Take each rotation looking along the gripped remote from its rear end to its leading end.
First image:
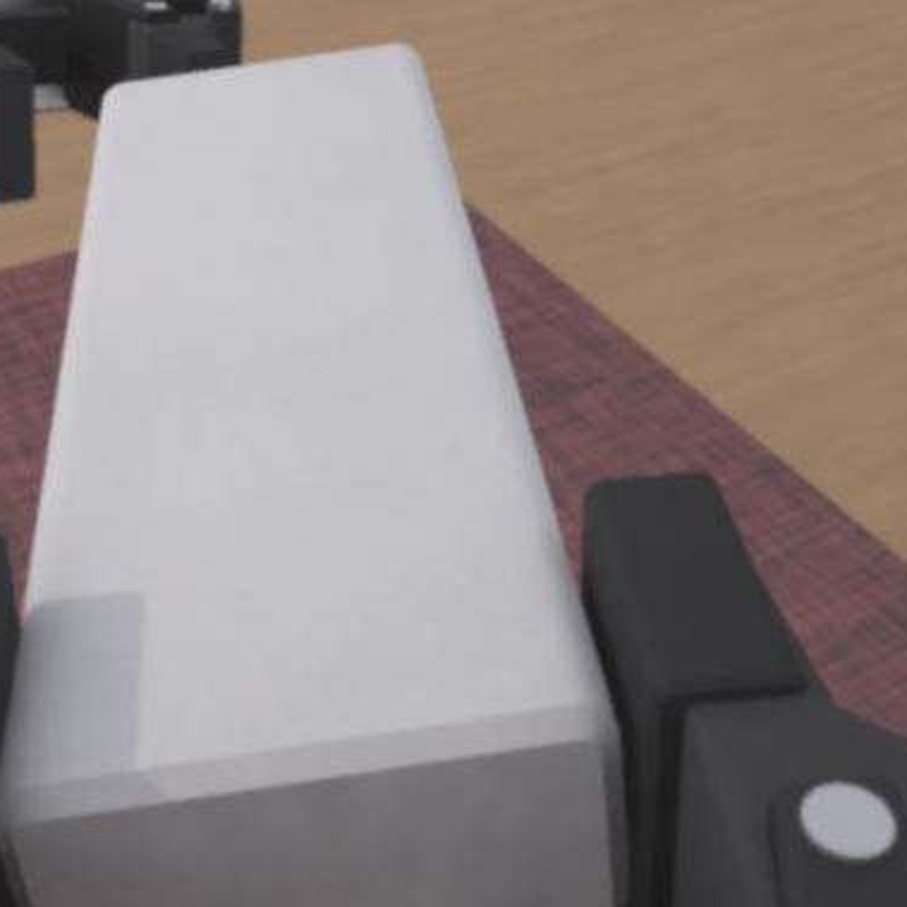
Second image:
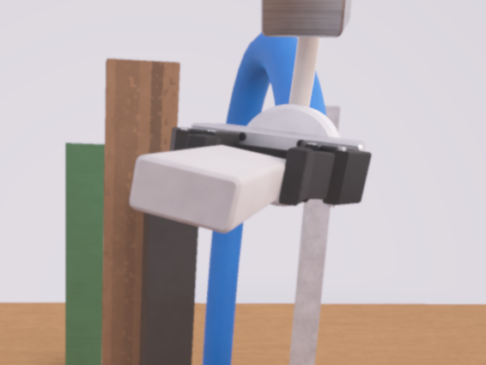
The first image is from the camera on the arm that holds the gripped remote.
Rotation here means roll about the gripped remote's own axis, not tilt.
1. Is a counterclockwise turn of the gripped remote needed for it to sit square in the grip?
no
